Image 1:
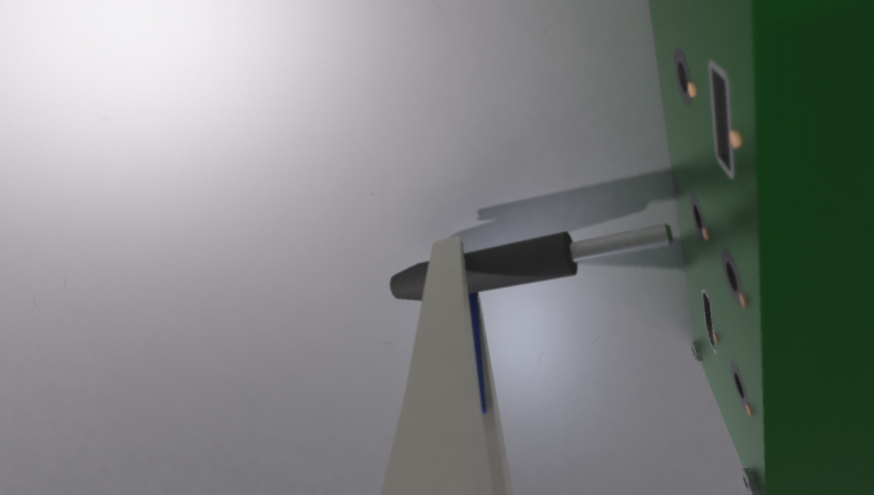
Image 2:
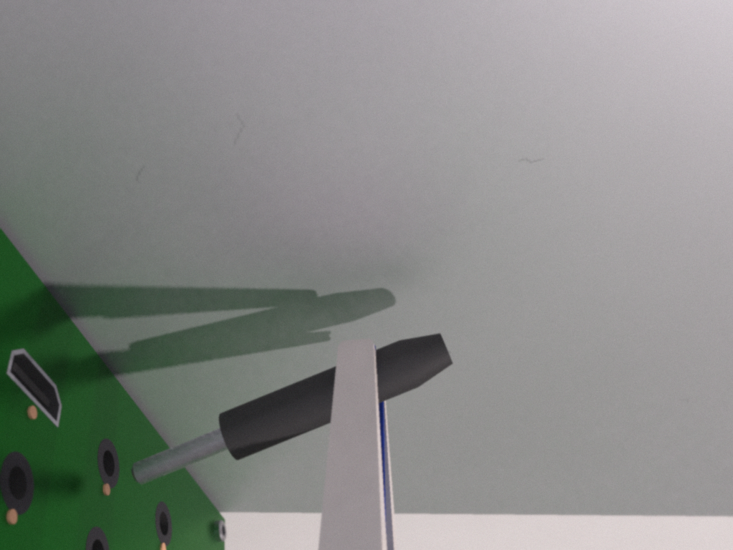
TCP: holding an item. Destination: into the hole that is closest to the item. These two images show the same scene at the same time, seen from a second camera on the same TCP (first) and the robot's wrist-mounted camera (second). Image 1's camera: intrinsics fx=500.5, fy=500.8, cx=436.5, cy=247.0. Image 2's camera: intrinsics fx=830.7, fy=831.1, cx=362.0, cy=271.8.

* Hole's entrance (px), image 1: (697, 217)
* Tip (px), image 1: (671, 233)
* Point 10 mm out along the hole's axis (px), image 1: (639, 230)
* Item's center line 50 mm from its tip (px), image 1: (429, 280)
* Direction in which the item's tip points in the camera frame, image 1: [0.86, -0.20, -0.47]
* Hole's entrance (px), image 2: (108, 463)
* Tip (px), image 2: (135, 474)
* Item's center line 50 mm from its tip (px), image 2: (399, 367)
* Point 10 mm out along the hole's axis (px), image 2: (162, 453)
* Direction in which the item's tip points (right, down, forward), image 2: [-0.92, 0.38, 0.04]
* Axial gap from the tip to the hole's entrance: 0.5 cm
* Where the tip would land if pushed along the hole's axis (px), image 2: (107, 480)
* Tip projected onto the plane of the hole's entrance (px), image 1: (703, 226)

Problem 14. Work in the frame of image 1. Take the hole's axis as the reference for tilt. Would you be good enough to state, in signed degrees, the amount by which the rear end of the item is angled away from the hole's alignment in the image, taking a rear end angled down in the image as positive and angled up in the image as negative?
-2°

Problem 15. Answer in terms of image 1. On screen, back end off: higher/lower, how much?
Higher, 2°

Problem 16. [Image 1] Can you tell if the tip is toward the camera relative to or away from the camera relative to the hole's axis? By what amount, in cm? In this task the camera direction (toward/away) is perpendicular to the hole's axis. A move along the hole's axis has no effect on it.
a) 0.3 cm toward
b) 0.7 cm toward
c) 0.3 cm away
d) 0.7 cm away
a

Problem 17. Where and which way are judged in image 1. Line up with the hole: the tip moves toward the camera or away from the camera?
Away

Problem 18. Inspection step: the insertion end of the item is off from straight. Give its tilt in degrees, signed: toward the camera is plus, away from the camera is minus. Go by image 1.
11°

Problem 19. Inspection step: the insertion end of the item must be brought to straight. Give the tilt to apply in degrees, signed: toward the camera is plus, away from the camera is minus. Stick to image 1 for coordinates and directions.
-11°

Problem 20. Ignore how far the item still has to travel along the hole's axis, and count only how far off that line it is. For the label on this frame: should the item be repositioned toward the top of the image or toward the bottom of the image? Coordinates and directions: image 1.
Top

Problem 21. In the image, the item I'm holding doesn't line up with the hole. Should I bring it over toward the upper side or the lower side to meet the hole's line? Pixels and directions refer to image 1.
upper

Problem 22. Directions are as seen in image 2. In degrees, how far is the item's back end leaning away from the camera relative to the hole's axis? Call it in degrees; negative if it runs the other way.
1

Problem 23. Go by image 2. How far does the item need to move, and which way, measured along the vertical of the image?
3 mm toward the top

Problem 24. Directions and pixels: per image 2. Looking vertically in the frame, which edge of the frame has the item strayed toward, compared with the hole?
The bottom edge
